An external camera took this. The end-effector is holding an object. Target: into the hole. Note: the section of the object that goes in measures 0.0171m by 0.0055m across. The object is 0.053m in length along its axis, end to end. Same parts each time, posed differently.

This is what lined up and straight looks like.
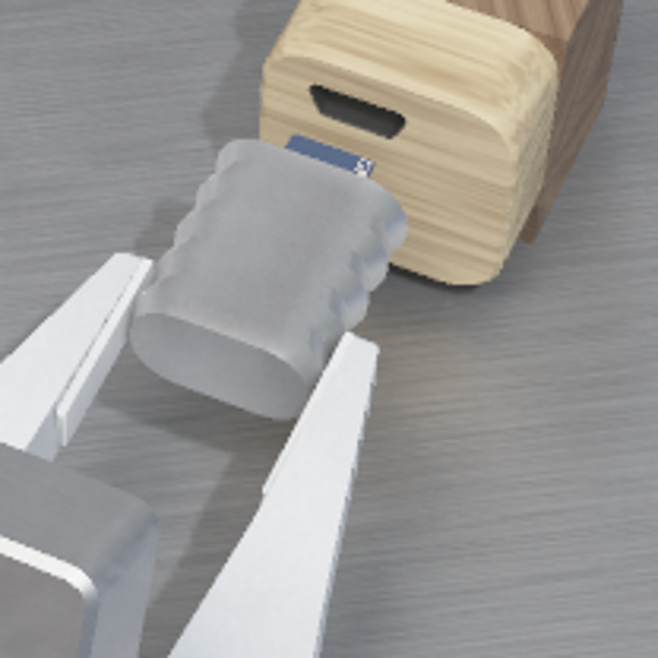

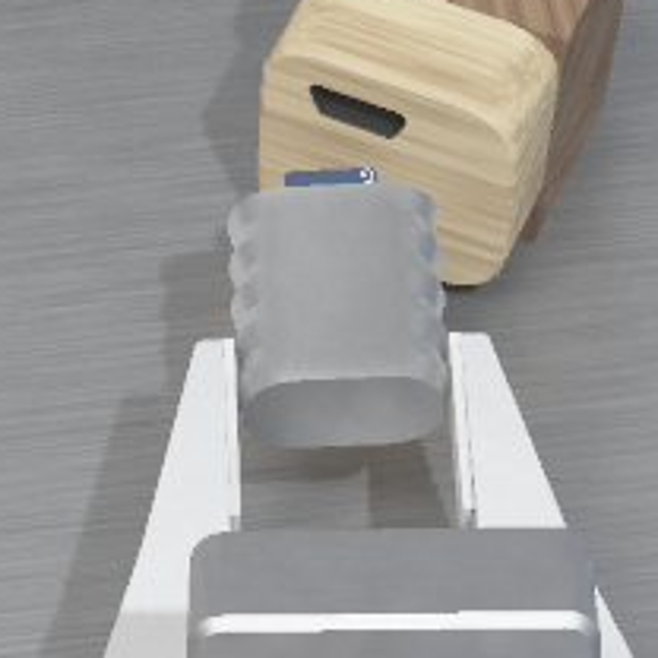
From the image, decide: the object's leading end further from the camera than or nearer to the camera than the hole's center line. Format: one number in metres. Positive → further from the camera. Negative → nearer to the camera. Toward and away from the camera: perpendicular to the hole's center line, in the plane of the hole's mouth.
-0.005
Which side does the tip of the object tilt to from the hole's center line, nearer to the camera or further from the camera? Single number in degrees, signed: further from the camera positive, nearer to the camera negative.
+8
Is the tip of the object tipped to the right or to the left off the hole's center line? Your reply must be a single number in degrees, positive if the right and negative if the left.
-24
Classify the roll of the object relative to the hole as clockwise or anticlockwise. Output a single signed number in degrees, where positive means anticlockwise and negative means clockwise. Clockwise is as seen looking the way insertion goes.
+3
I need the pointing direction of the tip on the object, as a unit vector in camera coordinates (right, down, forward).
[0.00, -0.85, 0.53]
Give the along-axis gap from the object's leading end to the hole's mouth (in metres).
0.020 m

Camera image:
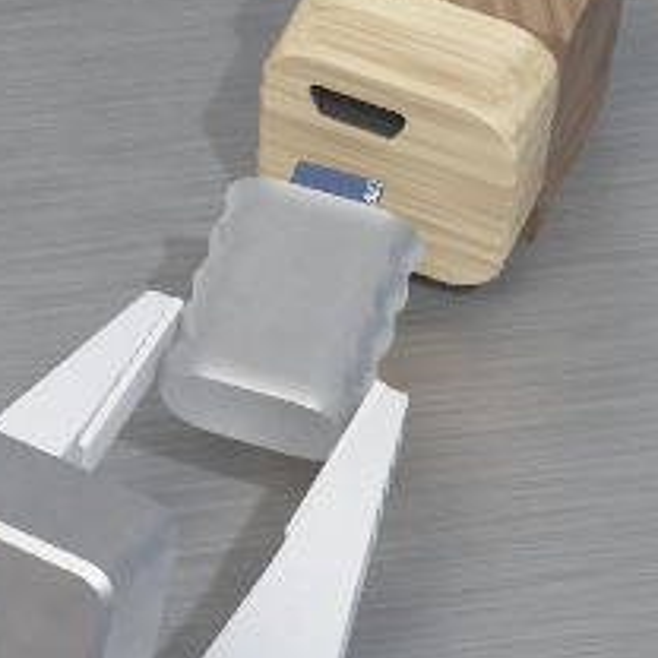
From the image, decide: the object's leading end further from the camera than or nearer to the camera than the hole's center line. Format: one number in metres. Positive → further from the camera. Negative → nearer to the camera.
-0.001
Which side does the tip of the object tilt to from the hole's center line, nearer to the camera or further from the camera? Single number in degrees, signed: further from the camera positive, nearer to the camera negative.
-5
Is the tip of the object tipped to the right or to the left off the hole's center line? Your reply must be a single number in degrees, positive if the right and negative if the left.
-7
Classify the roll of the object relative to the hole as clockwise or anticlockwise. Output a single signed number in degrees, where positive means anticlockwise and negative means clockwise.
-1
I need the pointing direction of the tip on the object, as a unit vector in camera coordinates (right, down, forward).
[0.33, -0.86, 0.38]
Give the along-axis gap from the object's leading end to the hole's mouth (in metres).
0.016 m

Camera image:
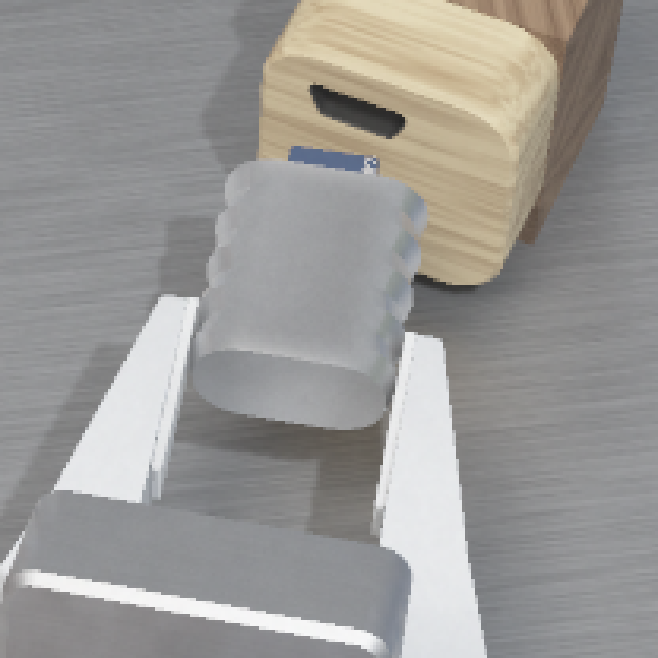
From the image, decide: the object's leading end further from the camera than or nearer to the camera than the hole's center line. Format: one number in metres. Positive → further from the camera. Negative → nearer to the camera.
+0.002
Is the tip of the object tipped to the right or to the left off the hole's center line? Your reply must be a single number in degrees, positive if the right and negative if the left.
-14
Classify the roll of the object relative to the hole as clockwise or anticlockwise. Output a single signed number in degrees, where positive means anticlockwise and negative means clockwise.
-1
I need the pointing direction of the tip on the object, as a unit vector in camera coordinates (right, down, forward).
[0.20, -0.85, 0.49]
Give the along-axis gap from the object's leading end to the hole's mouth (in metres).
0.011 m

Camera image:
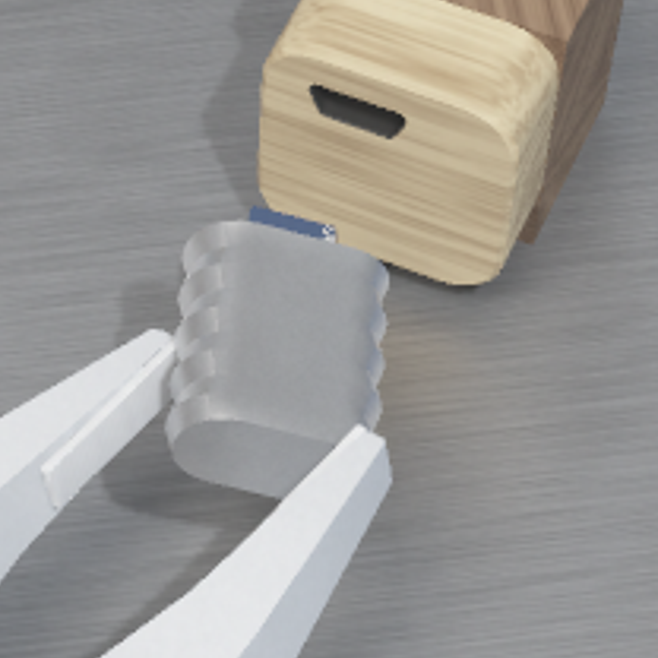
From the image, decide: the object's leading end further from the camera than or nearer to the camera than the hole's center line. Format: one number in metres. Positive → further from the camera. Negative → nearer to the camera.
-0.001
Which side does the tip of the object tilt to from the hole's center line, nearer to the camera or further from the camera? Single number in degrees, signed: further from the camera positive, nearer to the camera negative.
+6
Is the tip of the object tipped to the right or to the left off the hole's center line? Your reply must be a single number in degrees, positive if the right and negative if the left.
-19
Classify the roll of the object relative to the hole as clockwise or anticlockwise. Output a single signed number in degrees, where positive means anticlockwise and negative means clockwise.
-17
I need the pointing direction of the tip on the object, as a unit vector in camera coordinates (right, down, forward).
[0.10, -0.85, 0.51]
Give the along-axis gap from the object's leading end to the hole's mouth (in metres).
0.031 m

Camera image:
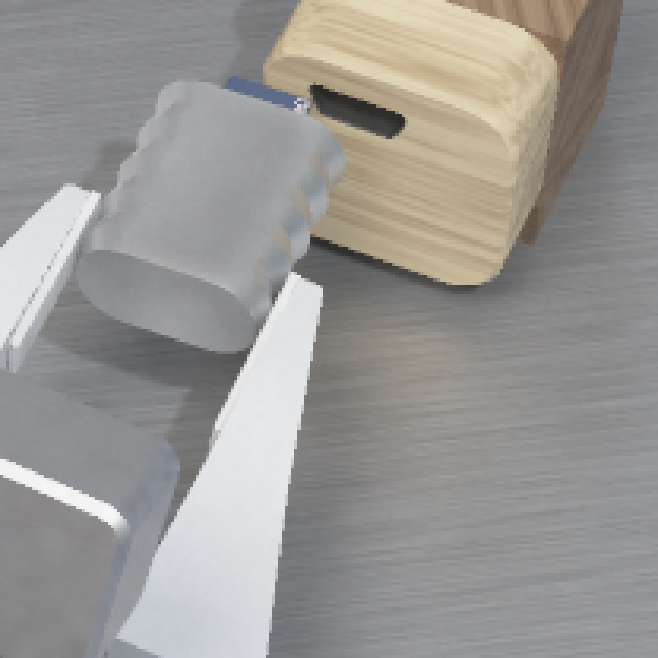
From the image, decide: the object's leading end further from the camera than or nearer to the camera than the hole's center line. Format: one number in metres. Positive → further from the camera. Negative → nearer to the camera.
+0.006
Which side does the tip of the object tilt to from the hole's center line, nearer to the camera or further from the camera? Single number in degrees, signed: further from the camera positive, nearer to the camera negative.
+1
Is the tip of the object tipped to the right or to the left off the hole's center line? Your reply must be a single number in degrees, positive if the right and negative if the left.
-2
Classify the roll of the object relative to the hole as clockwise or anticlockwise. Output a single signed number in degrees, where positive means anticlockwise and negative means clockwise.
0
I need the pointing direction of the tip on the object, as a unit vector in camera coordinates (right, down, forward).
[0.40, -0.78, 0.48]
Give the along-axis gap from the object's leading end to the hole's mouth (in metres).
0.002 m
